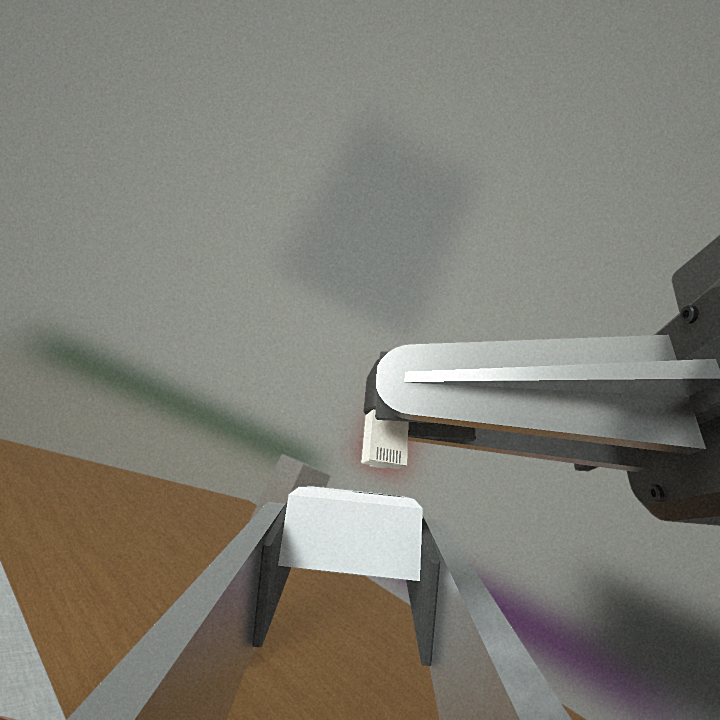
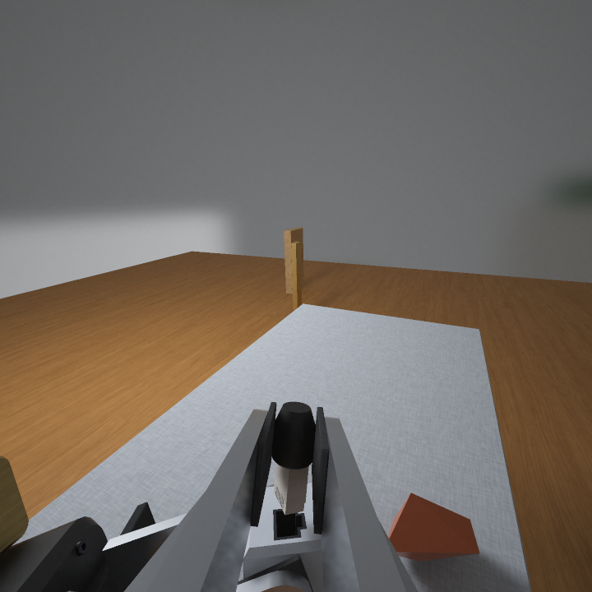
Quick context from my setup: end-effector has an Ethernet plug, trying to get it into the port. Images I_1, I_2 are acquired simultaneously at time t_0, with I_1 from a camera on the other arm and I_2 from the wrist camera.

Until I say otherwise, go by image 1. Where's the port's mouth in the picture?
(377, 494)
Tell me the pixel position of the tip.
(383, 464)
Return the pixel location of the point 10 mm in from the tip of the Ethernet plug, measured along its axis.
(386, 431)
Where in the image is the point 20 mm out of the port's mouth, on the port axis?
(382, 423)
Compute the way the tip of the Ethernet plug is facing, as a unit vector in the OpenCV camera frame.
[-0.09, 0.89, -0.45]
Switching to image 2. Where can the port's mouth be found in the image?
(286, 522)
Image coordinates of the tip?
(287, 501)
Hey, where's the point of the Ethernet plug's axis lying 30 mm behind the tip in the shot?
(296, 414)
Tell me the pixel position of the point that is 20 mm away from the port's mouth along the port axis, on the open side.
(284, 465)
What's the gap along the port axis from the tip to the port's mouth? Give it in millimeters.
8.1 mm
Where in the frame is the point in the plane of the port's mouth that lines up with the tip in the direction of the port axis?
(288, 525)
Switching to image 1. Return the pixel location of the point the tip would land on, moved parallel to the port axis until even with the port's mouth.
(381, 494)
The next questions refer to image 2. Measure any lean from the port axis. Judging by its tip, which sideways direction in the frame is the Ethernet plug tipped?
Left
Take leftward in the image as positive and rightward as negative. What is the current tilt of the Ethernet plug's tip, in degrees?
8°
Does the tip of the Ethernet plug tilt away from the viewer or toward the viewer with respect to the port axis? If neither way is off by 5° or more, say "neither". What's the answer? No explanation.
neither
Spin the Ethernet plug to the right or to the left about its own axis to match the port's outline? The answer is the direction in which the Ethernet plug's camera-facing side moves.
Left
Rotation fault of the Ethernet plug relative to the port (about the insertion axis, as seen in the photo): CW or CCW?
CCW
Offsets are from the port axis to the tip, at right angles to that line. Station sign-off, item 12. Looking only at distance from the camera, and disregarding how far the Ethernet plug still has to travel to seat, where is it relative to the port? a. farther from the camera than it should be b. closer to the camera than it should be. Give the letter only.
b
